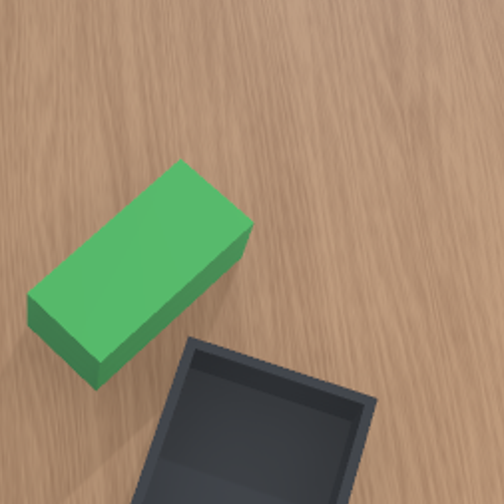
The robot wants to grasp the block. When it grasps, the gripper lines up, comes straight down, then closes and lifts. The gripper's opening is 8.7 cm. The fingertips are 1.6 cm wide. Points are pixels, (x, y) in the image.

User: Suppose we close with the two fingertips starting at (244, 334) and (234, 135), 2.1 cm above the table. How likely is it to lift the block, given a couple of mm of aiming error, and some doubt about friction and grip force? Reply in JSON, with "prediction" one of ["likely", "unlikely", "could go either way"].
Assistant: {"prediction": "unlikely"}
